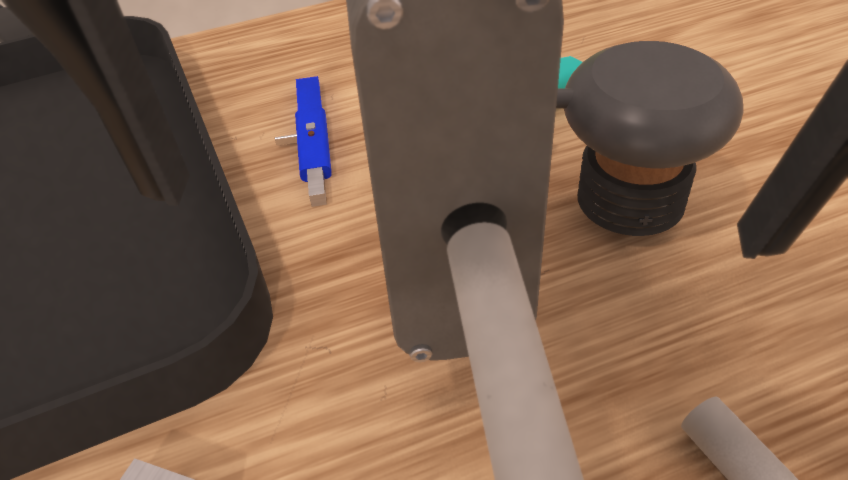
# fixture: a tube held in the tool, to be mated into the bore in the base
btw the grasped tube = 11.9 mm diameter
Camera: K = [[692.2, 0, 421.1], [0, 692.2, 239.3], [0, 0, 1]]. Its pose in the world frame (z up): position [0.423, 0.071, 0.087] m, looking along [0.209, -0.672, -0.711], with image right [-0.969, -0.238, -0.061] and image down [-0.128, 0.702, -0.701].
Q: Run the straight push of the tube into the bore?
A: Yes. It's lined up and straight, so slide it straight in.
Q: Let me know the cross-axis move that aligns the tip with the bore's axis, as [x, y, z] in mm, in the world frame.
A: [0.0, 0.0, -0.1]
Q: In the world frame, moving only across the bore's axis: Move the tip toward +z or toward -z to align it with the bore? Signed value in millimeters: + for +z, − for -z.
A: -0.1
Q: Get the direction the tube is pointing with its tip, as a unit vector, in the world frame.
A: [0.36, -0.93, 0.00]
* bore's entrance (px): (474, 227)
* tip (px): (478, 246)
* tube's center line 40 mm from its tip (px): (528, 442)
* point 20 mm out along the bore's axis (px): (495, 308)
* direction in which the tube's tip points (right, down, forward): [-0.12, -0.70, 0.71]
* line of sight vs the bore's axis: 45 deg
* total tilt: 0 deg
